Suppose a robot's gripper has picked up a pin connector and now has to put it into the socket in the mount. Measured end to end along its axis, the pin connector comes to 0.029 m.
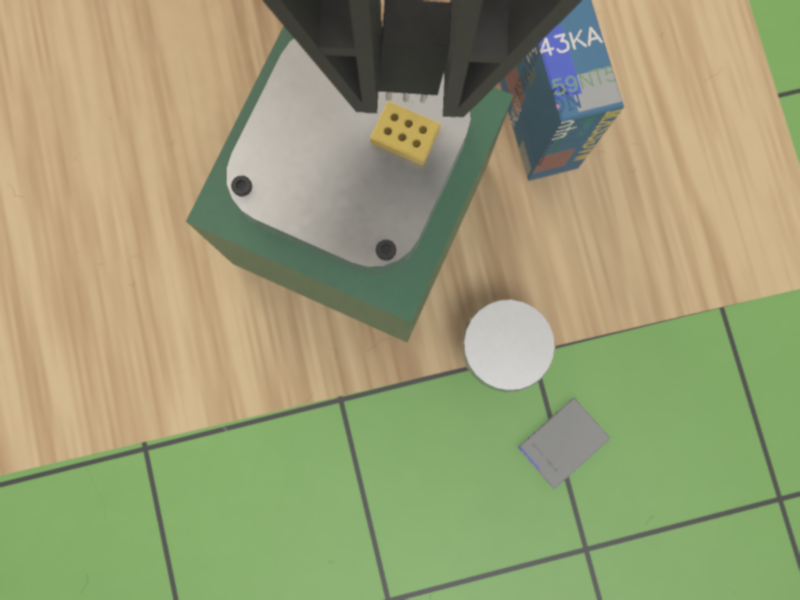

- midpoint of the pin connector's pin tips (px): [406, 90]
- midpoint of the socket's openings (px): [405, 130]
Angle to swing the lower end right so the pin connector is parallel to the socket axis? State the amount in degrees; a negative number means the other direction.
3
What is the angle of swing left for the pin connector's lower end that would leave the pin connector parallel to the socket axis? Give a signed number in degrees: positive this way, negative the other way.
-3
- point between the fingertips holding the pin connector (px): [411, 72]
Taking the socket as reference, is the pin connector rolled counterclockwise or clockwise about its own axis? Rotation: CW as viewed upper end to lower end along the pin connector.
counterclockwise
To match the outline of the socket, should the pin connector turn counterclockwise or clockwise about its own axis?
clockwise
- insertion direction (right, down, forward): [-0.01, 0.14, 0.99]
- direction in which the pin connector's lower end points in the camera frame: [-0.06, 0.15, 0.99]
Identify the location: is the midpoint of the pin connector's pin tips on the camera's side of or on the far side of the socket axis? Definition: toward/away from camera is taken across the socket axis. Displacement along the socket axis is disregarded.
far side
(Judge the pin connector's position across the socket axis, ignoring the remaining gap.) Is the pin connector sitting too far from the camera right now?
Yes
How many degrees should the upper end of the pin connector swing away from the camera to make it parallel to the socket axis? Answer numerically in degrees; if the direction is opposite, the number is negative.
-1
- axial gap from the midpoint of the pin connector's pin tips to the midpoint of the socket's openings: 0.017 m
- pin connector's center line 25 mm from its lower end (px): [415, 31]
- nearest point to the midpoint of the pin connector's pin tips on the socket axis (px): [406, 101]
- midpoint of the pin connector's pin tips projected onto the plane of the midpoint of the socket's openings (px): [405, 120]
